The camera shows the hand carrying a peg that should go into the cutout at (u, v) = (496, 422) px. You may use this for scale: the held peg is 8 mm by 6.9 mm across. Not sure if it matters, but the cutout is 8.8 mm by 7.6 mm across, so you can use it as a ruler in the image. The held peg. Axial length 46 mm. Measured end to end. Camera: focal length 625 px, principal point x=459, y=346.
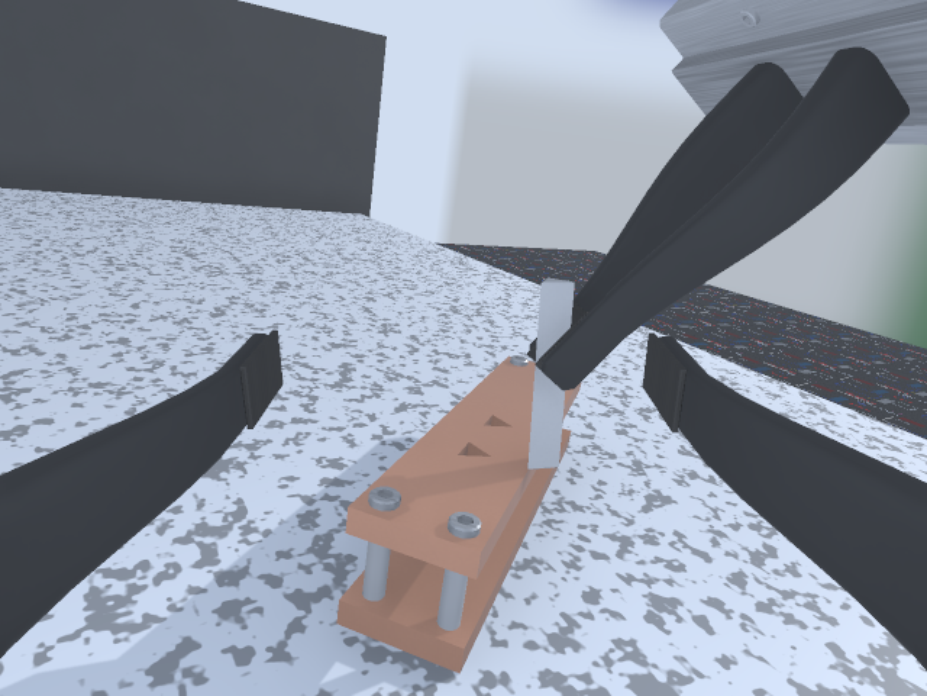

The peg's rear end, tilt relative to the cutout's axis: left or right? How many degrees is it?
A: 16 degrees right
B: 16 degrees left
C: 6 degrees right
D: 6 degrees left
D
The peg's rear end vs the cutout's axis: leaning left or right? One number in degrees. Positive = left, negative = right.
6
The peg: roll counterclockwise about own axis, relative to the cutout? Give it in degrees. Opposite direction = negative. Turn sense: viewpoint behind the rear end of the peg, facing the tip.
2
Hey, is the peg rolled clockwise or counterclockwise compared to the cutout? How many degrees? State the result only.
Counterclockwise, 2 degrees
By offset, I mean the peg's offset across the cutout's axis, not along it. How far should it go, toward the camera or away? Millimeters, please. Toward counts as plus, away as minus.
-21.3 mm
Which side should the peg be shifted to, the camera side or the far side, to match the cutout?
The far side, 21.3 mm.
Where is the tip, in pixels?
x=540, y=464
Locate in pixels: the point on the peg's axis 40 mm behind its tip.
x=552, y=307
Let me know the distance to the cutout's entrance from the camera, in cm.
17.9 cm
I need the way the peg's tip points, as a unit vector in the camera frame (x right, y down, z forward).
[-0.04, 0.96, 0.27]
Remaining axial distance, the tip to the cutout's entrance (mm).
0.4 mm
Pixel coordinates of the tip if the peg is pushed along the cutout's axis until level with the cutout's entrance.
x=540, y=466
